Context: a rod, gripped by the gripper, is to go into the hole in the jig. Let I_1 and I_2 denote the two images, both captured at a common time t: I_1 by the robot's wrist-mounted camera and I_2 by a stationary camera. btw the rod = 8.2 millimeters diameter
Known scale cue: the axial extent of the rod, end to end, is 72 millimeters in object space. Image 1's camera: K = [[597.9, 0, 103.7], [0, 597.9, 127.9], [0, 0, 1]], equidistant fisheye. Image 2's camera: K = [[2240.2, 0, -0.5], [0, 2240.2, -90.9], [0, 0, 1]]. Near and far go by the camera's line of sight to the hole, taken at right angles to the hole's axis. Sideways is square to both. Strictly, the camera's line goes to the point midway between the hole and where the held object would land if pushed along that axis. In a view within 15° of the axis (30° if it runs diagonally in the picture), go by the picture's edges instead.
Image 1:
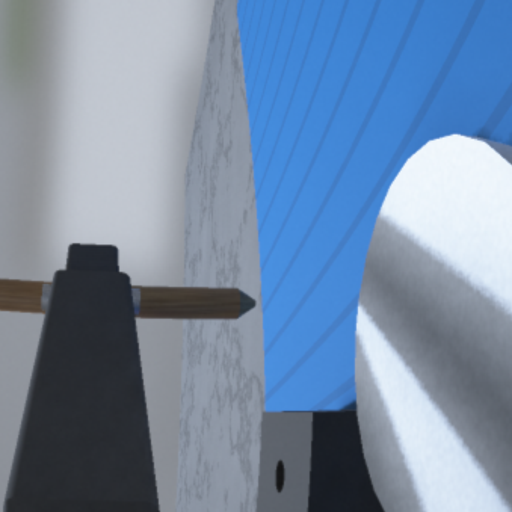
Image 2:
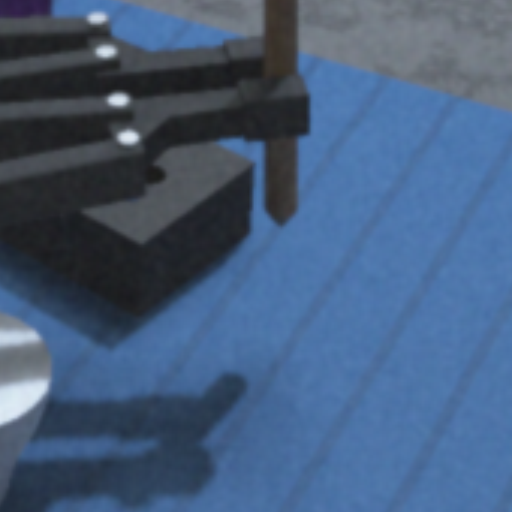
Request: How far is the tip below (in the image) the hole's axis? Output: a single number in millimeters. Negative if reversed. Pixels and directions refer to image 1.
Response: -44.9
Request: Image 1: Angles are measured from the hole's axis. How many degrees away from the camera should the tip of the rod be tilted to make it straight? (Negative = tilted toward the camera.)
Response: -3°
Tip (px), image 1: x=254, y=303
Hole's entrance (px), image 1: x=279, y=476
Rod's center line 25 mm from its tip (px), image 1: x=157, y=302
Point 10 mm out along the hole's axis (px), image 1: x=241, y=476
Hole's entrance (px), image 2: x=150, y=174
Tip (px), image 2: x=281, y=224
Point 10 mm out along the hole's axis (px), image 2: x=151, y=143
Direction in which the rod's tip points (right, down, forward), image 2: [0.06, 0.87, 0.50]
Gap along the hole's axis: 9.2 mm
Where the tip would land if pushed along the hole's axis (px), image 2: x=278, y=254
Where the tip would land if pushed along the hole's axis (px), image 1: x=289, y=304
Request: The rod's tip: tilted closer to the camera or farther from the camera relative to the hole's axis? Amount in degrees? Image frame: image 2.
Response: 1° farther
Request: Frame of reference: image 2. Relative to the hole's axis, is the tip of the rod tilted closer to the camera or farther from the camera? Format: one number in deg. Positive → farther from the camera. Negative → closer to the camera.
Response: 1
